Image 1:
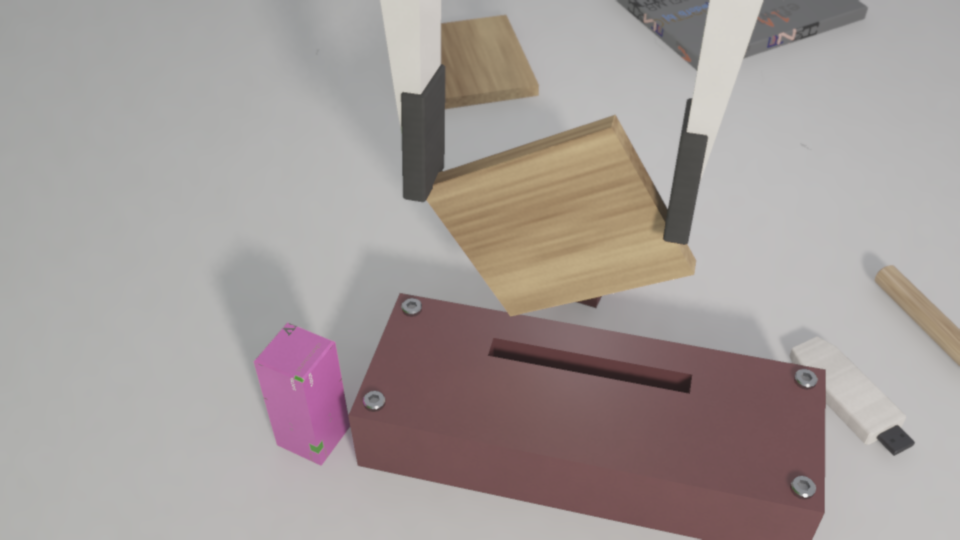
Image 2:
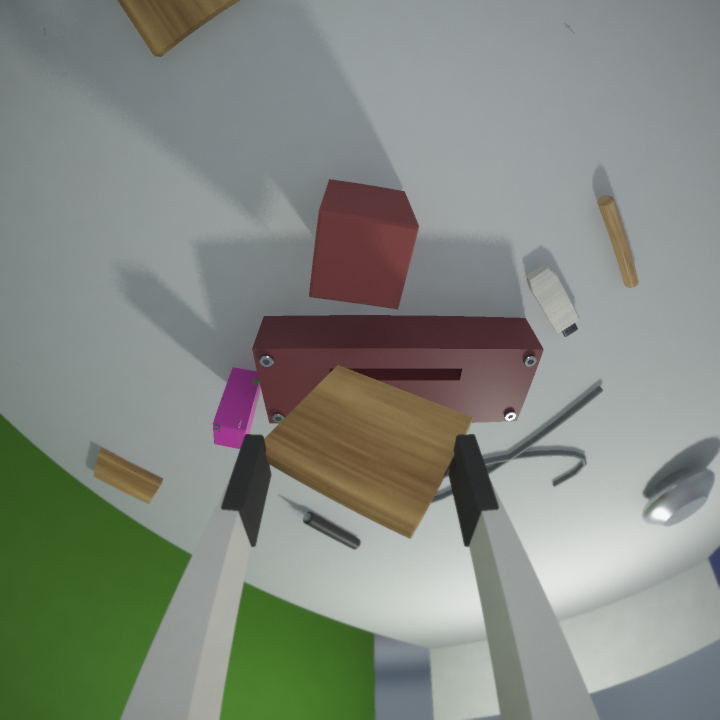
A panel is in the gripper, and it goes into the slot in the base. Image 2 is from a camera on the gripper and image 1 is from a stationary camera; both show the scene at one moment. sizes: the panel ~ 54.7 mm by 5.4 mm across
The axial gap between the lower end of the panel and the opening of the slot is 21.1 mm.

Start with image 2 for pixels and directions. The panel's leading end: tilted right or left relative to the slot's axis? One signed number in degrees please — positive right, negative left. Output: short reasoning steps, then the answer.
Leading end at (401, 394)
30 mm back along its center line: (359, 451)
If it were straight, that would be at (408, 462)
The difference has a component of 48.2 px left
At about 3.19 px/mm, that's 48.2 / 3.19 = 15.1 mm
Its back end leans asin(15.1 / 30) = 30° that way, so its leading end points right
Final answer: +30
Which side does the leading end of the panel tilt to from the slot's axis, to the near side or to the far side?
Far side
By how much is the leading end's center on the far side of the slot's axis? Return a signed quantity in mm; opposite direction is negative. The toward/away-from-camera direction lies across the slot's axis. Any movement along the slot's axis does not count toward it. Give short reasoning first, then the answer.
Image 2: leading end at (401, 394), slot at (396, 374)
Image 1: leading end at (599, 290), slot at (589, 365)
Let g be the gap along the axis, d the offset away from image 2's camera, and s the offset to the right in image 2
s ≈ 1.1 mm
In image 2 it looks 7.5 mm out along the axis: 0.67 g + 0.74 d = 7.5
In image 1 it looks 20.2 mm out along the axis: 0.63 g - 0.78 d + 0.05 s = 20.2
Solving: g = 21.0 mm, d = -8.9 mm
Final answer: -8.9
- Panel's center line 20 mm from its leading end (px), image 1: (565, 237)
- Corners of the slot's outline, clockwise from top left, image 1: (493, 337), (692, 374), (689, 393), (487, 355)
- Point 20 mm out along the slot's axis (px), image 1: (594, 317)
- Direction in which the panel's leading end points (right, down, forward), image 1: [0.50, 0.69, 0.52]
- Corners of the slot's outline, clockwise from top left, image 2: (329, 368), (462, 368), (459, 380), (330, 380)
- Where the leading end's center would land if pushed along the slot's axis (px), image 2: (397, 358)
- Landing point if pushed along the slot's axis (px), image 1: (593, 340)
